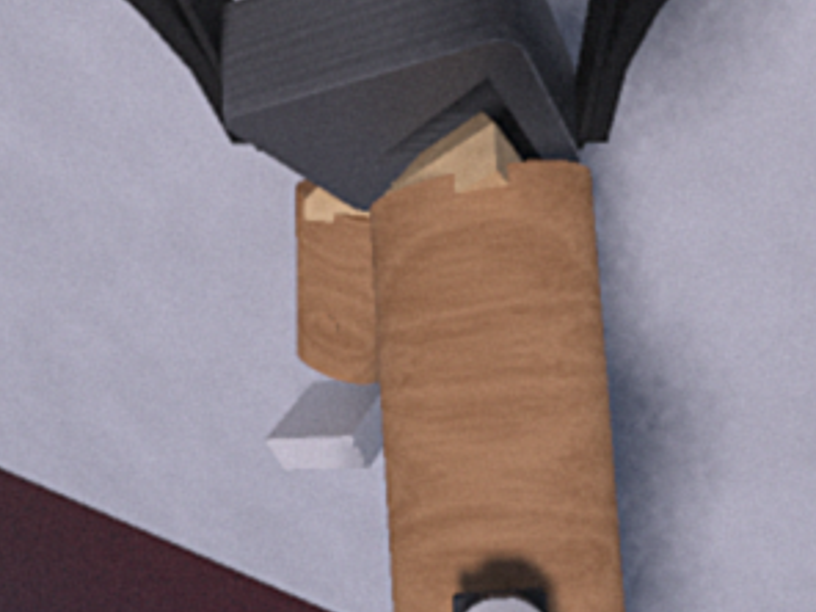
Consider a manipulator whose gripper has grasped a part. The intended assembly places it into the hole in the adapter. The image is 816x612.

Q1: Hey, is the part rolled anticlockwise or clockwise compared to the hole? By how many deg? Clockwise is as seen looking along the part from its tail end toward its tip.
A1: 0°

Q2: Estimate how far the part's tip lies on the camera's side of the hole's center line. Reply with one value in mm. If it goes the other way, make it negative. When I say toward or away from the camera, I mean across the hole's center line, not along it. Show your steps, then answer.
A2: Tip at [472, 141], hole at [468, 139]
Gap along the axis ≈ 0.2 mm
Pushed straight in, it lands at [472, 140]
Its miss has a component of 0.8 px further from the camera
Scale that way ≈ 3.11 px/mm
Offset = 0.8 / 3.11 = 0.3 mm
So: -0.3
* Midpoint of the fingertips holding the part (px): [496, 576]
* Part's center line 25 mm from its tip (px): [483, 302]
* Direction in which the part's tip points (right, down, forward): [-0.07, -1.00, 0.06]
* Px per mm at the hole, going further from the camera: 3.1
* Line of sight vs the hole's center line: 64°
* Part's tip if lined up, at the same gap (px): [468, 140]
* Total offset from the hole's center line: 0.7 mm
